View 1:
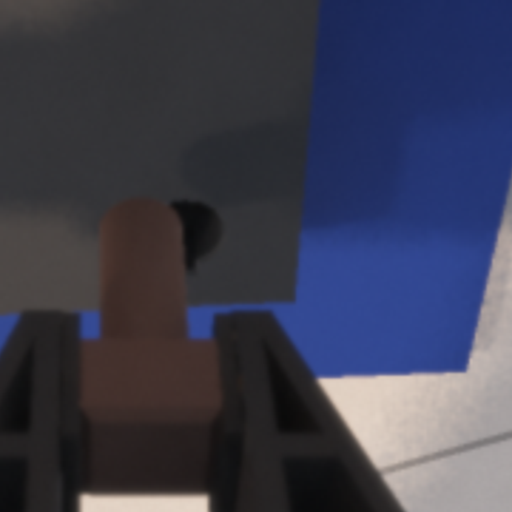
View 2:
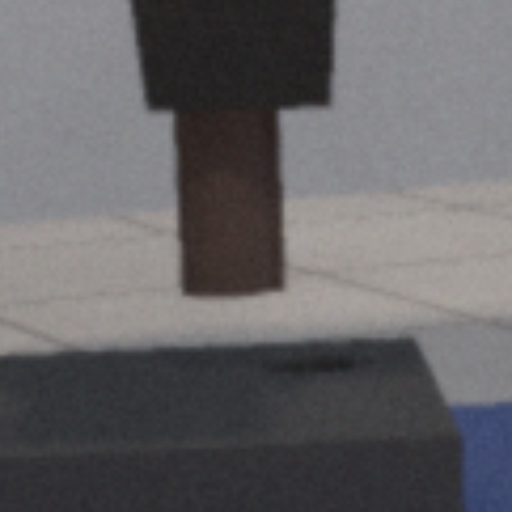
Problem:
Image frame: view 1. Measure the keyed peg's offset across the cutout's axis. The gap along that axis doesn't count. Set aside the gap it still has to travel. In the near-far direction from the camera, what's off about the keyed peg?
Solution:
It's too near the camera.
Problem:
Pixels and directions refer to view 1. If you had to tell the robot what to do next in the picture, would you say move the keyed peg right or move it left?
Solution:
I'd say move it right.
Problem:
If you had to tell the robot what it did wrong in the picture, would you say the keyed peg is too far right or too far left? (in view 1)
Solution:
I'd say it's too far left.
